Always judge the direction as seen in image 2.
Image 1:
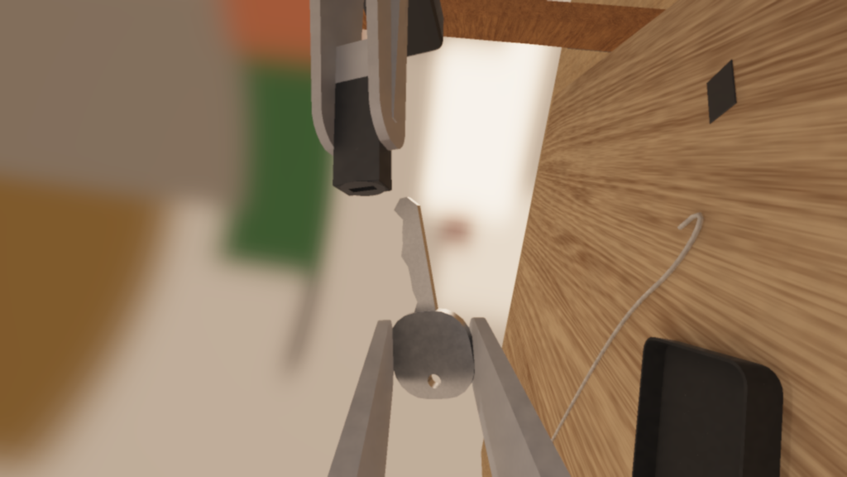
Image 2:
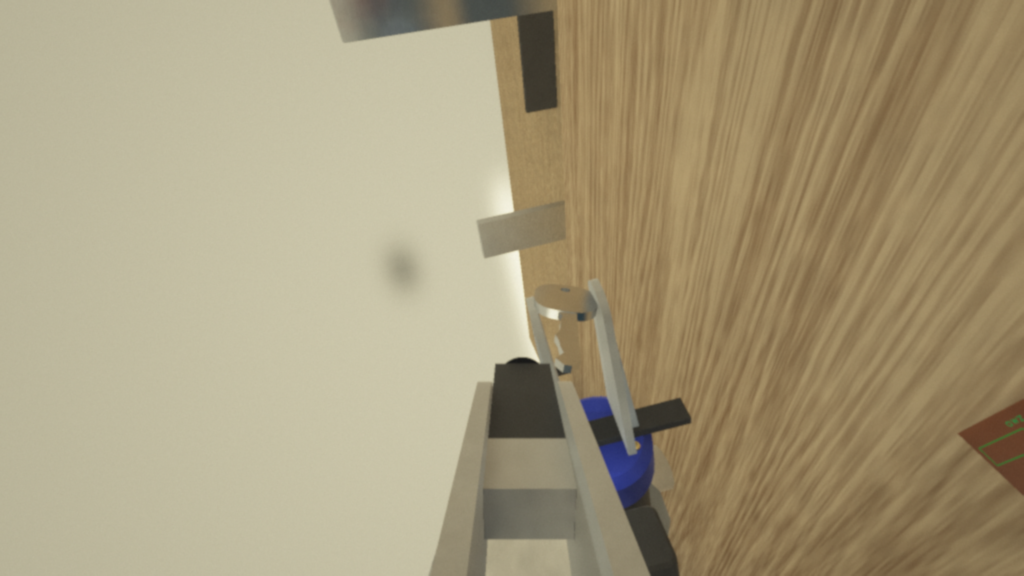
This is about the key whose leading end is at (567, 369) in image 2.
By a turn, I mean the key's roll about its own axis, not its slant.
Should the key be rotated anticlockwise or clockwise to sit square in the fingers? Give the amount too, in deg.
Anticlockwise, 21°

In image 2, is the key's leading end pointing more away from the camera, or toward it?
Toward
